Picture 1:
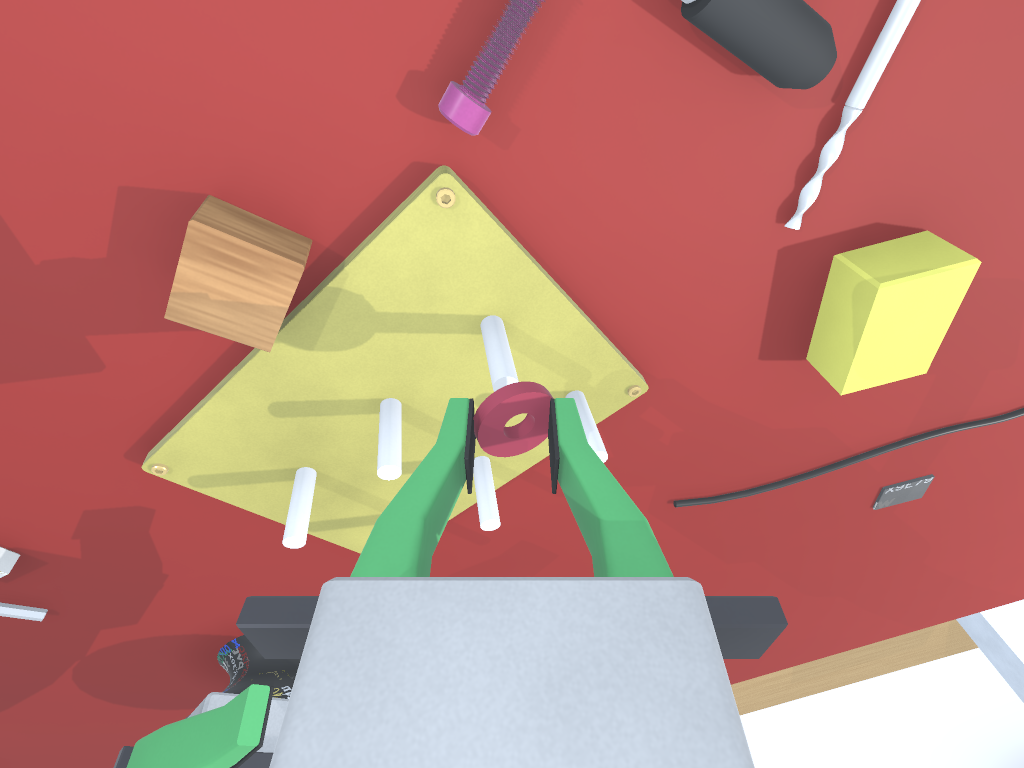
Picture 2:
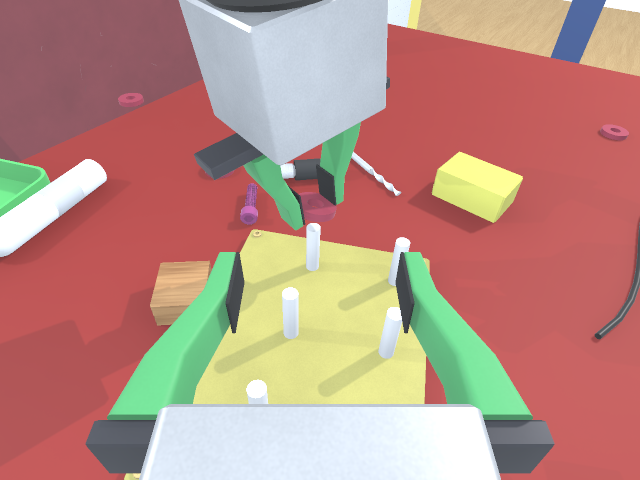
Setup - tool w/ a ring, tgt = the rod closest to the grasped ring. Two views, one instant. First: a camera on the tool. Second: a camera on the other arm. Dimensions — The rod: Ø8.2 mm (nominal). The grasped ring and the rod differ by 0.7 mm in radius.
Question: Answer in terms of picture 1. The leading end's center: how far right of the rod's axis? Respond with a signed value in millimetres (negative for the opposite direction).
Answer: 0
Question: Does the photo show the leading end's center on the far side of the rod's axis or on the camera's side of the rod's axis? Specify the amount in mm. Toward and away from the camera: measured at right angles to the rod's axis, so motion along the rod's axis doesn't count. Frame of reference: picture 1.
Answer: 0 mm
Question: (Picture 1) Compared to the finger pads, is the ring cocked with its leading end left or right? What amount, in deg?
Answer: left, 21.7°
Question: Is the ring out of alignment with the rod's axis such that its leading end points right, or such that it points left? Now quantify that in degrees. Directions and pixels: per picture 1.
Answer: left, 12.2°
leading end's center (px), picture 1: [512, 414]
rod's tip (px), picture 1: [506, 386]
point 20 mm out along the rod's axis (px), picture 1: [517, 434]
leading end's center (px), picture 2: [313, 210]
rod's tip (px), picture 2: [313, 227]
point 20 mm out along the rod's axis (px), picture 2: [314, 200]
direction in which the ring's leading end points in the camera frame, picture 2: [-0.20, 0.81, 0.55]
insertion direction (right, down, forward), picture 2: [-0.03, 0.74, 0.67]
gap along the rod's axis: 12 mm
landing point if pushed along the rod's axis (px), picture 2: [313, 226]
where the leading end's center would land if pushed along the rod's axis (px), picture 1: [506, 386]
